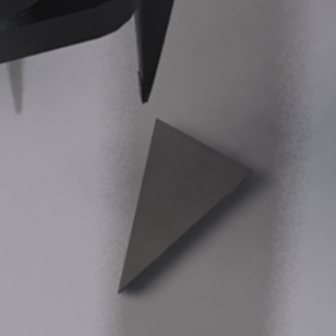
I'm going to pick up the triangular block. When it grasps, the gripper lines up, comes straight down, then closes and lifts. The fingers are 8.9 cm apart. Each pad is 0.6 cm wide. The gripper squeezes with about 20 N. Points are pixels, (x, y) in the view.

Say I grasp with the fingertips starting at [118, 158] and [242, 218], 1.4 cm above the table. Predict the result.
It's held firmly, and lifts cleanly.
